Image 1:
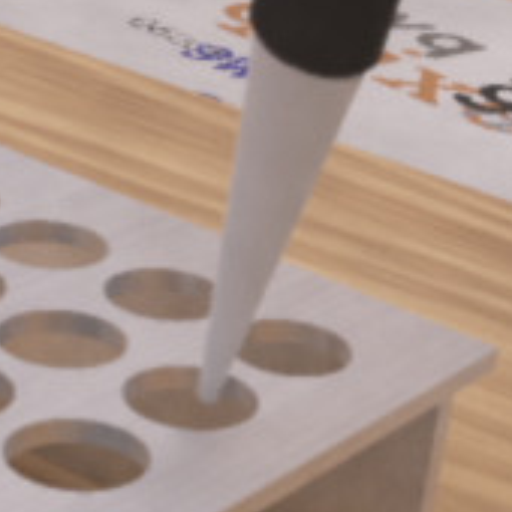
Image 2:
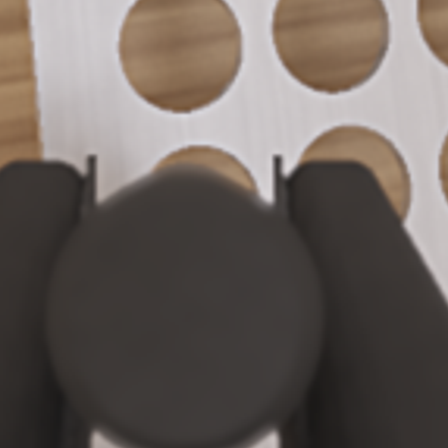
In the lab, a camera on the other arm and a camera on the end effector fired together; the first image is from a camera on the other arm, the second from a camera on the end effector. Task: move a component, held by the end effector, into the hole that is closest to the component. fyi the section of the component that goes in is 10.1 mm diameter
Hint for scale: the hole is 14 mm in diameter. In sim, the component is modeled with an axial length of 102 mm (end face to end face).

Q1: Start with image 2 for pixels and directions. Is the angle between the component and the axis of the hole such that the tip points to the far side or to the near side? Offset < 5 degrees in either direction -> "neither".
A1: far side
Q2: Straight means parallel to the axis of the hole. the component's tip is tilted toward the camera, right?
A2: no
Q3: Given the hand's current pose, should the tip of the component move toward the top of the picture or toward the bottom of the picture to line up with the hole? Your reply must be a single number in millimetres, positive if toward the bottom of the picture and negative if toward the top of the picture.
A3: -1
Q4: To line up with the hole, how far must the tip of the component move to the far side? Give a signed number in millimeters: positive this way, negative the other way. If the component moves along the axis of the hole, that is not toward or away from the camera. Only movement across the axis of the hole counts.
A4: 2
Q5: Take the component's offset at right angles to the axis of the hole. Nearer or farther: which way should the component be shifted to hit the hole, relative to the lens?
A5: Farther
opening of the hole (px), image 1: (190, 396)
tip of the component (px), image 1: (206, 396)
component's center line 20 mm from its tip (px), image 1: (256, 229)
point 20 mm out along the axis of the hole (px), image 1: (204, 203)
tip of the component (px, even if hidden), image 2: (184, 218)
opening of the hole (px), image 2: (199, 213)
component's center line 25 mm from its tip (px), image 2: (184, 229)
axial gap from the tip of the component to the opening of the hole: 1 mm
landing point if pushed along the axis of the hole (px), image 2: (183, 217)
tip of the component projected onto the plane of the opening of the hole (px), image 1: (206, 402)
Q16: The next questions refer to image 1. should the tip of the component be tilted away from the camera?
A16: no
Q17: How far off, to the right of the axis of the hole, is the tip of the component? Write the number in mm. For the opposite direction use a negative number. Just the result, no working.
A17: 2
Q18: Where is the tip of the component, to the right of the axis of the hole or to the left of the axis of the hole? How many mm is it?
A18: right, 2 mm
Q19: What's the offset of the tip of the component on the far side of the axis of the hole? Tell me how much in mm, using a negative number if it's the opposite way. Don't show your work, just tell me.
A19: -1
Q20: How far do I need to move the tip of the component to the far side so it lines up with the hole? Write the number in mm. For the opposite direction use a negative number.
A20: 1
